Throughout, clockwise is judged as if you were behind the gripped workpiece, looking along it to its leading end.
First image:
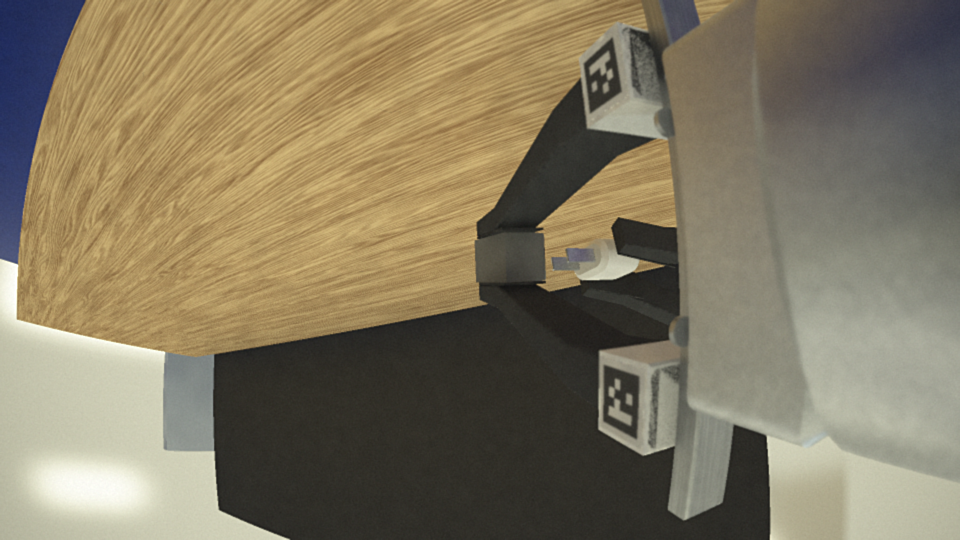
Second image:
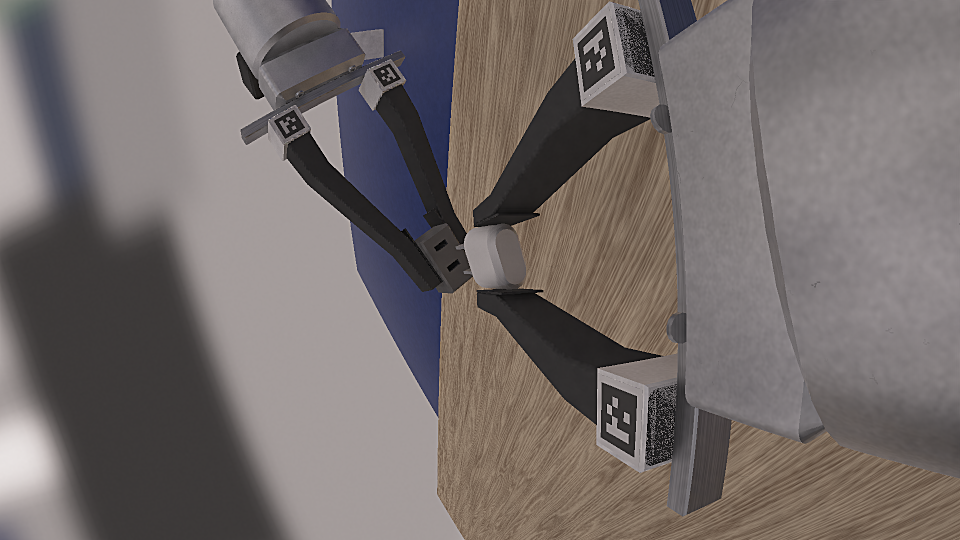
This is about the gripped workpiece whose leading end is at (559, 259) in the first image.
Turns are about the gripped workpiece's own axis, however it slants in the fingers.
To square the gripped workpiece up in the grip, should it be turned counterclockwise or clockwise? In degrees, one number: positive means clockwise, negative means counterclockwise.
18

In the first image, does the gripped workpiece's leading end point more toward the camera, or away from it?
Toward
